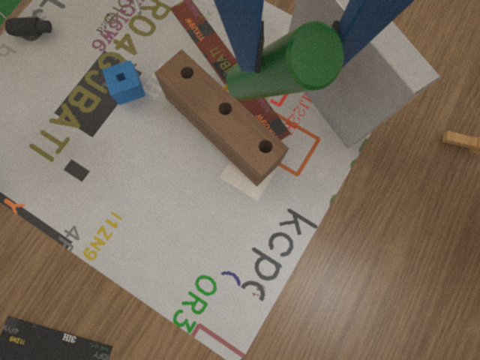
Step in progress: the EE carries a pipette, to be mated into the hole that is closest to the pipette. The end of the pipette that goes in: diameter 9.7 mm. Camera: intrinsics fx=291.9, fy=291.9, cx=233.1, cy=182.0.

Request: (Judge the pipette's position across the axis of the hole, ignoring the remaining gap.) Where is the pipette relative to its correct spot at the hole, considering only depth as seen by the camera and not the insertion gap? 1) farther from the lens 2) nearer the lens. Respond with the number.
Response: 2

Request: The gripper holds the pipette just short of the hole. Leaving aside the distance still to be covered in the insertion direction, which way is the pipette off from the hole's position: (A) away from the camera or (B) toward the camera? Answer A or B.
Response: B

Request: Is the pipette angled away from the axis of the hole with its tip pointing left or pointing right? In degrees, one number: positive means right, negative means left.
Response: -13

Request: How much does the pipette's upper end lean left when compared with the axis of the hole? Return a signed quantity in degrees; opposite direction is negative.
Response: -13

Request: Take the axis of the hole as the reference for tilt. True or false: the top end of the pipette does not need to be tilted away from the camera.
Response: False

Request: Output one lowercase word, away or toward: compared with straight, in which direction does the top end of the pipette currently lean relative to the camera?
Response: toward

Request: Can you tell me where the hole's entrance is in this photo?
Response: [225, 108]

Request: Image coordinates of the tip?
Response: [223, 88]

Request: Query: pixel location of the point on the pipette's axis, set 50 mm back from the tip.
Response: [248, 79]

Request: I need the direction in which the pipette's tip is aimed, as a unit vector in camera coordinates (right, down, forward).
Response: [-0.26, -0.22, 0.94]

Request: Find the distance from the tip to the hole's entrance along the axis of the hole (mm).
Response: 34.7 mm

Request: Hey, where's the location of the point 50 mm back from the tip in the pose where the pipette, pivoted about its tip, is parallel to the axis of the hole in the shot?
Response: [220, 31]

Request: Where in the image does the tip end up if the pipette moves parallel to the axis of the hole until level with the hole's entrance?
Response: [225, 112]
